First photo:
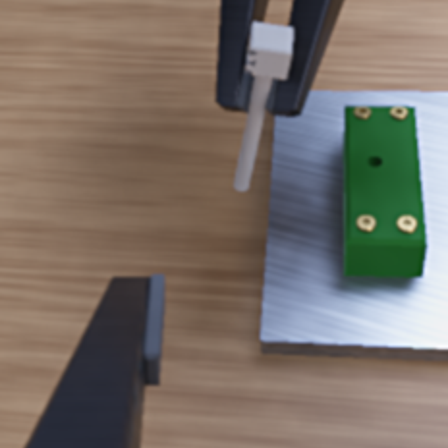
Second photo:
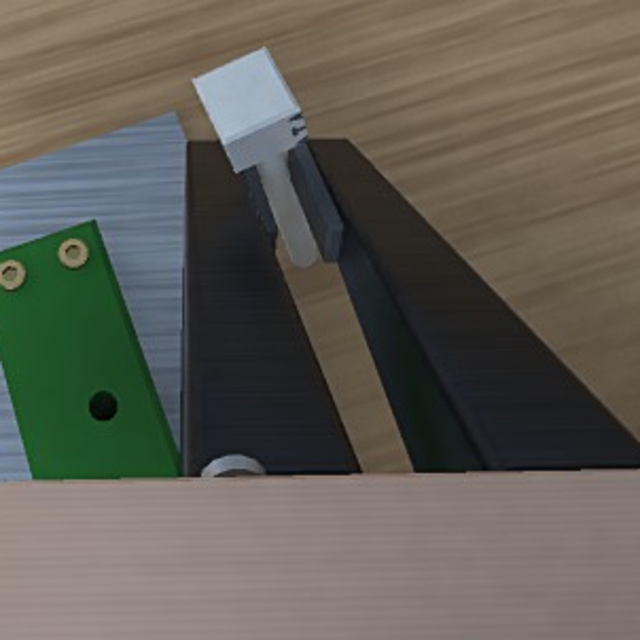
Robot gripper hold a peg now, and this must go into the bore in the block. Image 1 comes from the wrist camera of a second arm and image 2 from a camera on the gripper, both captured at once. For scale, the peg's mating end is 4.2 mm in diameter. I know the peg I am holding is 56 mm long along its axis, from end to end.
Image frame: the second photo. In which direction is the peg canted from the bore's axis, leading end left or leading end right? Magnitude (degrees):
right, 10.6°
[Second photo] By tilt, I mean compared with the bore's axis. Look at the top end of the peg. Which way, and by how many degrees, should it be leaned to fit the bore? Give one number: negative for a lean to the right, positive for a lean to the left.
-10.6°
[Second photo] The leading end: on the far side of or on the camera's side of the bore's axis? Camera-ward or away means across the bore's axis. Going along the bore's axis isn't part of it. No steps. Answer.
far side
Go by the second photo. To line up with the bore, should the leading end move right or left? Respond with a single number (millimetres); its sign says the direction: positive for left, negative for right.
32
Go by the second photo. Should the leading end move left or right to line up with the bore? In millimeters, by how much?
left, 32 mm
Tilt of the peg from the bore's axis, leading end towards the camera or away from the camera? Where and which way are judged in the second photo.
away
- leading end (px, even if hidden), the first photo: (240, 187)
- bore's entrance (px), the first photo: (374, 161)
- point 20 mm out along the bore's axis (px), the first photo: (378, 110)
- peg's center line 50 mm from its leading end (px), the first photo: (268, 55)
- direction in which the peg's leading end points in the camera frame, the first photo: [-0.12, 0.68, 0.73]
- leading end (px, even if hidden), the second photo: (303, 255)
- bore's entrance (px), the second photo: (103, 406)
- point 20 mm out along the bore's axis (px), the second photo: (89, 367)
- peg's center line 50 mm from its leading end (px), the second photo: (252, 115)
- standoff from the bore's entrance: 0 mm
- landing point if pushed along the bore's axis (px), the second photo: (303, 256)
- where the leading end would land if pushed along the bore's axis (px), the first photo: (240, 188)
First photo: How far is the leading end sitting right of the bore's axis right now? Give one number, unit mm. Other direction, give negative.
-38
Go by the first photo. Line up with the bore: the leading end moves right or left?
right
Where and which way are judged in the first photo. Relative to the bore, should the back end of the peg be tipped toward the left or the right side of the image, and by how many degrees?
Toward the left side, 10.5 degrees
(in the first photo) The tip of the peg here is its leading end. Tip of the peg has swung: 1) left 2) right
1
